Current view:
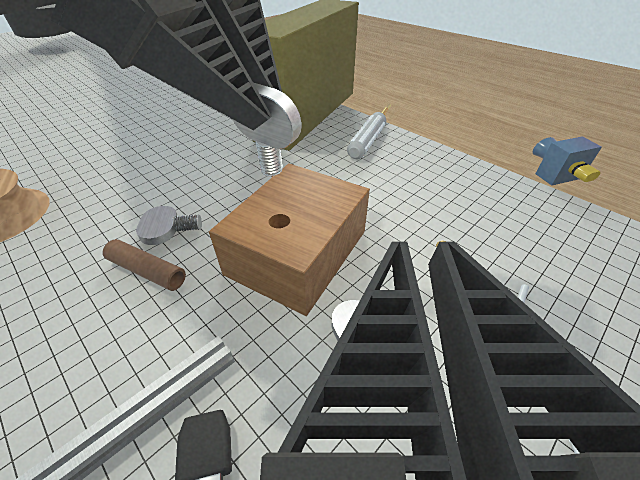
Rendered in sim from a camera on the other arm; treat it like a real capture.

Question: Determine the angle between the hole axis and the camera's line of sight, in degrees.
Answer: 49°

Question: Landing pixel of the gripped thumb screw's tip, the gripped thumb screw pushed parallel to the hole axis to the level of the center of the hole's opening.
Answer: (277,219)

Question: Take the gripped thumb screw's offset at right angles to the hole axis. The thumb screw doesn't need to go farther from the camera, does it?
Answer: No, it doesn't.

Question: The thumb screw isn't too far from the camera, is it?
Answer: Yes, it is.

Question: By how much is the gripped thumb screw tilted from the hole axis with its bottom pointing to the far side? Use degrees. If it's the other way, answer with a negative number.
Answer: 6

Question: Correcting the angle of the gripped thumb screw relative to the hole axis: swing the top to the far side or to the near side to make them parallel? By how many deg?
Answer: Far side, 6°

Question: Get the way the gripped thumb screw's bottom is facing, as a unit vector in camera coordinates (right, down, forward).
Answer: [0.01, 0.64, 0.77]

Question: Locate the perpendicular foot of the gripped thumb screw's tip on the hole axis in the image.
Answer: (273,171)

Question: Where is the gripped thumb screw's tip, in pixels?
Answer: (271,169)

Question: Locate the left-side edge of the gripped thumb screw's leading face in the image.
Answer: (260,170)

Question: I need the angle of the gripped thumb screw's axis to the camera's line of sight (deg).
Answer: 52°

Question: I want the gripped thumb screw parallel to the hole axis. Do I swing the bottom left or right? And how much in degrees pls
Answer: Left, 1°

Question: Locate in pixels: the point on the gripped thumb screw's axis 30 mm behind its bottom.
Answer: (262,105)

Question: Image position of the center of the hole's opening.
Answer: (279,221)

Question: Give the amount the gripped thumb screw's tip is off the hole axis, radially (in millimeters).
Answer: 1.4 mm
